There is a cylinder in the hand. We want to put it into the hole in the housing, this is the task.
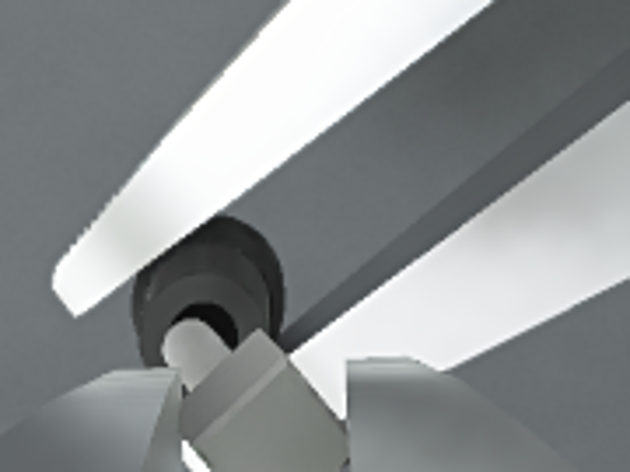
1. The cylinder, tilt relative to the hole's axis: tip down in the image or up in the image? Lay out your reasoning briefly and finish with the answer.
Tip at (188, 345)
30 mm back along its center line: (278, 448)
If it were straight, that would be at (174, 431)
The difference has a component of 20.8 px down in the image
At about 14.1 px/mm, that's 20.8 / 14.1 = 1.5 mm
Its back end leans asin(1.5 / 30) = 3° that way, so its tip points up in the image
Answer: up

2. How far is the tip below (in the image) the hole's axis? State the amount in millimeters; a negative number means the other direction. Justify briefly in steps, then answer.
Tip at (188, 345), hole at (203, 337)
Gap along the axis ≈ 9.7 mm
Pushed straight in, it lands at (192, 323)
Its miss has a component of 13.9 px up in the image
Scale that way ≈ 11.4 px/mm
Offset = 13.9 / 11.4 = 1.2 mm
Answer: -1.2

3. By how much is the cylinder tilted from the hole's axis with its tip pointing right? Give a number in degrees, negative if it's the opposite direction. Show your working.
Tip at (188, 345)
30 mm back along its center line: (278, 448)
If it were straight, that would be at (174, 431)
The difference has a component of 104.2 px right
At about 13.7 px/mm, that's 104.2 / 13.7 = 7.6 mm
Its back end leans asin(7.6 / 30) = 15° that way, so its tip points left
Answer: -15

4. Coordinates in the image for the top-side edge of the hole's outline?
(203, 301)

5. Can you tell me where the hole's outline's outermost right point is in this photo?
(238, 337)

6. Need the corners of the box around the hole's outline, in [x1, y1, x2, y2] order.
[168, 301, 238, 372]

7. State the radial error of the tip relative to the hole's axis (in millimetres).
1.6 mm
